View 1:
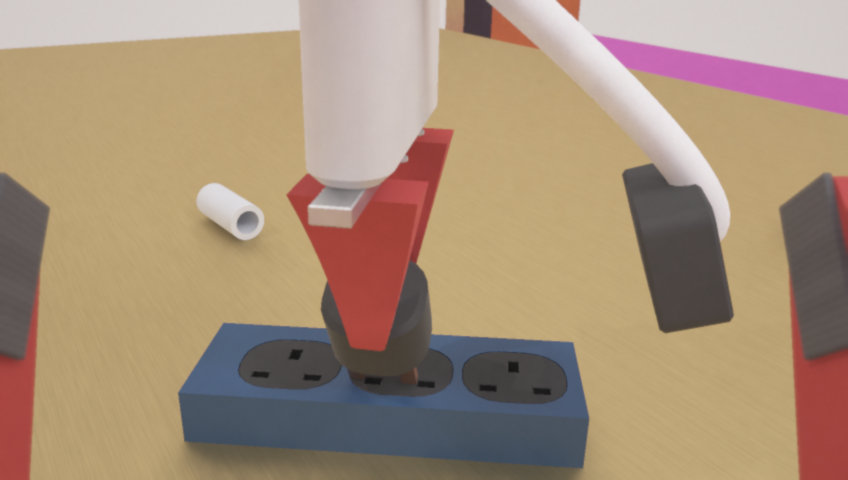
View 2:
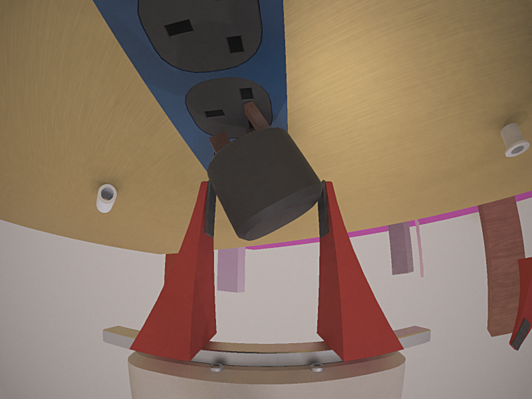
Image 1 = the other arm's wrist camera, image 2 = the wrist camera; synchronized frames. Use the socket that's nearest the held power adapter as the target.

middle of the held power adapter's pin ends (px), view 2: (231, 129)
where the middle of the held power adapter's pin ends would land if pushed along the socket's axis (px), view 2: (232, 120)
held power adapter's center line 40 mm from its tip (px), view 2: (272, 200)
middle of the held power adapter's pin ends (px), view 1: (387, 357)
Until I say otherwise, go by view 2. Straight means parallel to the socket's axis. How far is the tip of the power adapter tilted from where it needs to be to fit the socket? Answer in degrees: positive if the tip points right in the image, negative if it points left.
-28.0°
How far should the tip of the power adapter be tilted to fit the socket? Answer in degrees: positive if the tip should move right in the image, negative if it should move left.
+28.0°
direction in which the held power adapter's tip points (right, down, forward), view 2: [-0.48, -0.84, 0.27]
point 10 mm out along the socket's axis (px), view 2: (228, 129)
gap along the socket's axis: 5.5 mm
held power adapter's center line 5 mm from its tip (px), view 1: (386, 351)
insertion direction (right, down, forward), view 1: [-0.01, 0.92, 0.39]
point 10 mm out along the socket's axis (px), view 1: (401, 349)
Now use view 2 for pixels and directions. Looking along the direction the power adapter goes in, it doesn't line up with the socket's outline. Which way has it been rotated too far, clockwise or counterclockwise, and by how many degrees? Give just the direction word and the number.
clockwise 5.0
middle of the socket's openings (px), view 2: (230, 112)
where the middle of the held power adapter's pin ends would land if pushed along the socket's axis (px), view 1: (387, 368)
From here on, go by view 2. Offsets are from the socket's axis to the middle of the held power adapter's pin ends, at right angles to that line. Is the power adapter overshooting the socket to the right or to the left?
right
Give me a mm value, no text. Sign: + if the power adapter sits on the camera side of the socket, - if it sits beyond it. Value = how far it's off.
-5.8
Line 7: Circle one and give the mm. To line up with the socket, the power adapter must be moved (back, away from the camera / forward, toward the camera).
Forward, toward the camera, 5.8 mm
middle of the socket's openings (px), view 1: (401, 369)
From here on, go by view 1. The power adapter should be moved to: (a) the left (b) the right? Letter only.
b
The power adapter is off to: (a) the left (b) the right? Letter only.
a
